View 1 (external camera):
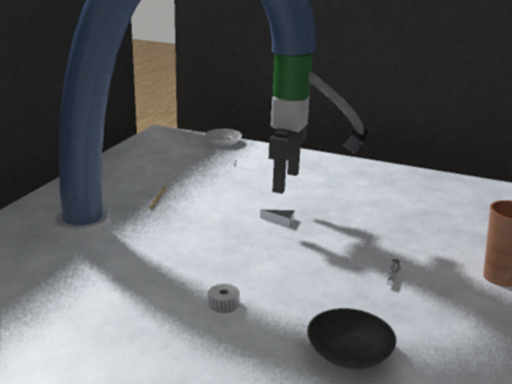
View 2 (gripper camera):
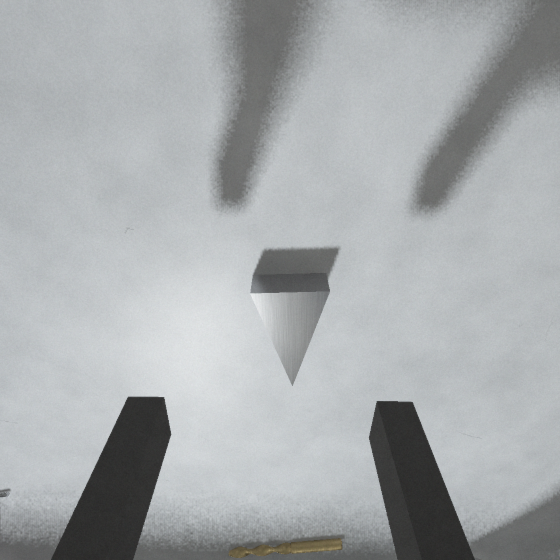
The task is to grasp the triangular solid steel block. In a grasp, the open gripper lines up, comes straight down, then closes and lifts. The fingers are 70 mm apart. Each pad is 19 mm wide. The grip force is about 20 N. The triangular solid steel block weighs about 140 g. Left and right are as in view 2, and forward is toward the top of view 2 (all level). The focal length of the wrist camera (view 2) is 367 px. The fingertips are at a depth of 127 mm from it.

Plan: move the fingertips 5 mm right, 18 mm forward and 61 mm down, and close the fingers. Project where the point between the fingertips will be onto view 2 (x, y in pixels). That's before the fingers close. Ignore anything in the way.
[284, 280]

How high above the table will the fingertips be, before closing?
9 mm

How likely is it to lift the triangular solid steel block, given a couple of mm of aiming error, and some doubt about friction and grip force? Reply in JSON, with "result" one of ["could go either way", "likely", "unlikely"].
{"result": "likely"}

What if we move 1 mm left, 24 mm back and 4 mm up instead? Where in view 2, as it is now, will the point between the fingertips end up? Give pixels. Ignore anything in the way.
[267, 468]
